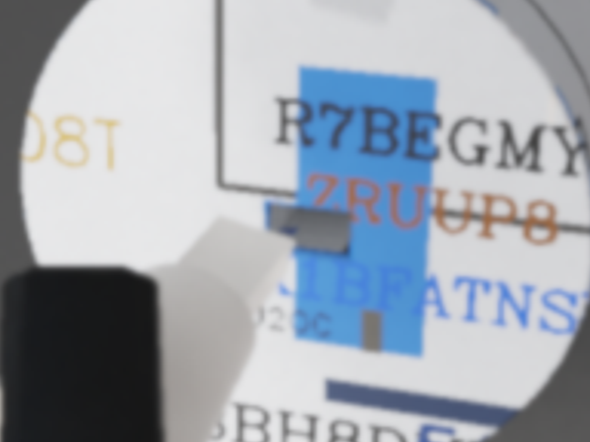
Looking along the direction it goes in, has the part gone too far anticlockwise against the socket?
No
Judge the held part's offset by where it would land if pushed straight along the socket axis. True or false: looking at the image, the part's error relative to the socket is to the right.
False
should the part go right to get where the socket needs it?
yes
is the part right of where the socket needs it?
no
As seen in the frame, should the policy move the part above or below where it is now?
Below
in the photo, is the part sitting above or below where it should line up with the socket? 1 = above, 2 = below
1
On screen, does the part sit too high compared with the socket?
Yes
